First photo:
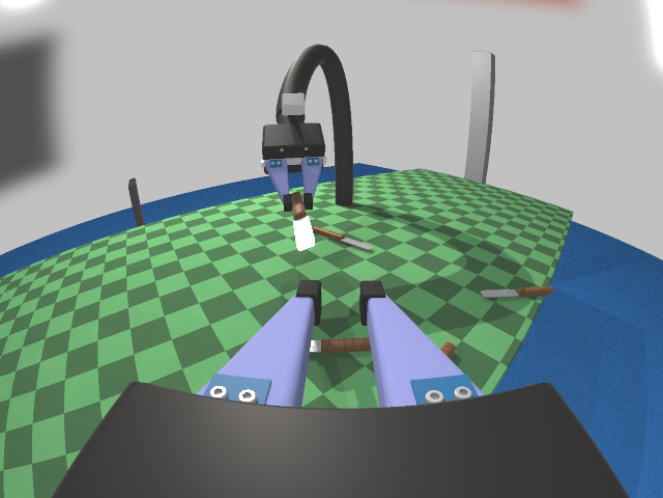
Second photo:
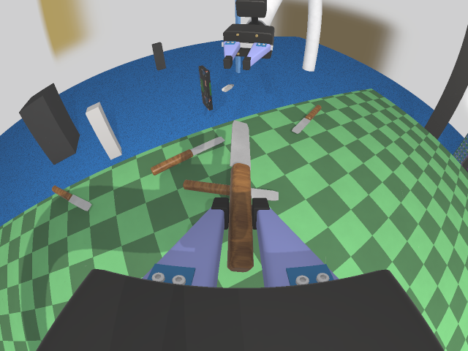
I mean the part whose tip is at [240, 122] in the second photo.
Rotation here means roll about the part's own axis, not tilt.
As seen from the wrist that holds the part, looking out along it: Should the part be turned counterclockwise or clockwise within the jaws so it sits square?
Counterclockwise
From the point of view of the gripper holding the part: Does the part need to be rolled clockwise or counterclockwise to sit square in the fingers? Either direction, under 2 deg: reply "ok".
Counterclockwise
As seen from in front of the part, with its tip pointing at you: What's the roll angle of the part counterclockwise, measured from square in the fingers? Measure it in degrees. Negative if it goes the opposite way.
18.5
